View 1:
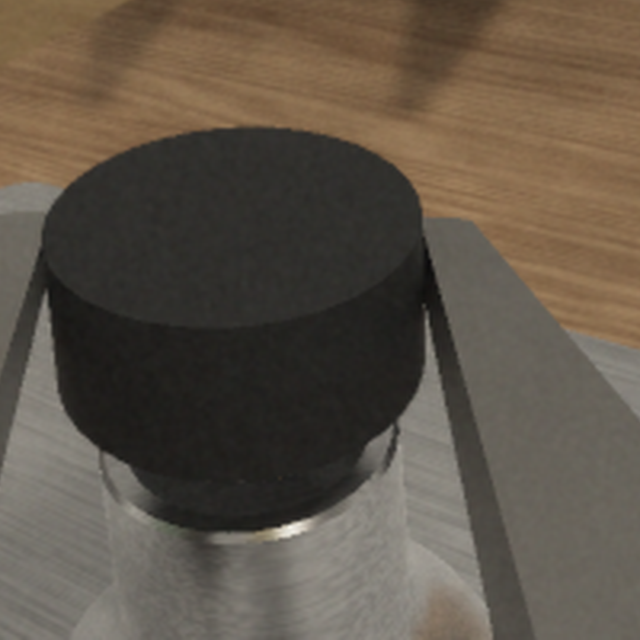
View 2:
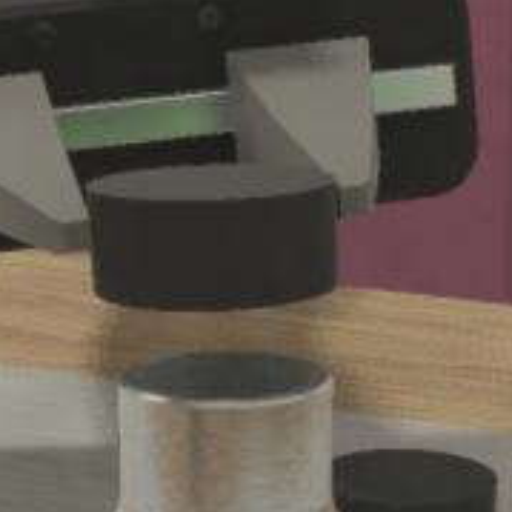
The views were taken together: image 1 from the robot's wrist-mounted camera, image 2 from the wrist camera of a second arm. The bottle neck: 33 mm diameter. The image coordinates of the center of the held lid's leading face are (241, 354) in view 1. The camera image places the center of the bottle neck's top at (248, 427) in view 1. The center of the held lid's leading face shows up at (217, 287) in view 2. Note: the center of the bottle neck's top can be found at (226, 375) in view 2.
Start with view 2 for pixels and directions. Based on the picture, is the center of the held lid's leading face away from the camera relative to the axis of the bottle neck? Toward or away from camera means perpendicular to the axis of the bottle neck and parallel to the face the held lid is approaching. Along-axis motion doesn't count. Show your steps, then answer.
View 2: leading end at (217, 287), bottle neck at (226, 375)
View 1: leading end at (241, 354), bottle neck at (248, 427)
Let g be the gap along the axis, d the offset away from view 2's camera, and s the offset to the right in view 2
s ≈ -1.2 mm
In view 2 it looks 13.6 mm out along the axis: 0.97 g + 0.25 d = 13.6
In view 1 it looks 7.0 mm out along the axis: 0.8 g - 0.59 d + 0.12 s = 7.0
Solving: g = 12.7 mm, d = 5.1 mm
So: Yes

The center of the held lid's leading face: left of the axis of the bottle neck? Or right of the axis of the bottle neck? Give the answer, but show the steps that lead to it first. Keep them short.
Leading end at (217, 287), bottle neck at (226, 375)
Gap along the axis ≈ 12.7 mm
Pushed straight on, it lands at (218, 366)
Its miss has a component of 7.8 px left
Scale that way ≈ 6.47 px/mm
Offset = 7.8 / 6.47 = 1.2 mm
So: Left

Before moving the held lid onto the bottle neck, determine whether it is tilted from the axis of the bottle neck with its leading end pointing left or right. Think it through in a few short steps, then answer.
Leading end at (217, 287)
10 mm back along its center line: (213, 222)
If it were straight, that would be at (216, 222)
The difference has a component of 2.9 px left
At about 6.58 px/mm, that's 2.9 / 6.58 = 0.4 mm
Its top leans asin(0.4 / 10) = 2° that way, so its leading end points right
So: Right

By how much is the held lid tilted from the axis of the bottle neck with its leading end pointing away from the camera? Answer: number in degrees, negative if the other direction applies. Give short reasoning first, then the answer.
If it were straight, the held lid would be seen about 78° from end-on
It's seen about 79° from end-on
Its top leans 79 - 78 = 1° away from the camera, so its leading end points toward the camera
So: -1

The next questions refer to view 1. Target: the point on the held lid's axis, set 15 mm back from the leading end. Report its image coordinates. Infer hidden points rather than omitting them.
(233, 225)

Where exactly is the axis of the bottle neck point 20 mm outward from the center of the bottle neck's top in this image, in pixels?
(230, 264)

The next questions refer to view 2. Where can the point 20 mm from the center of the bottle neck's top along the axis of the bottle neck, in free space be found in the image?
(225, 246)

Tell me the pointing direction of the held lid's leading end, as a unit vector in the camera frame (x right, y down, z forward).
[0.02, 0.95, 0.31]

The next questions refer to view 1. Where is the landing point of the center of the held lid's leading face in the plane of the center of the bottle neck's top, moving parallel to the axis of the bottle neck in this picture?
(253, 459)
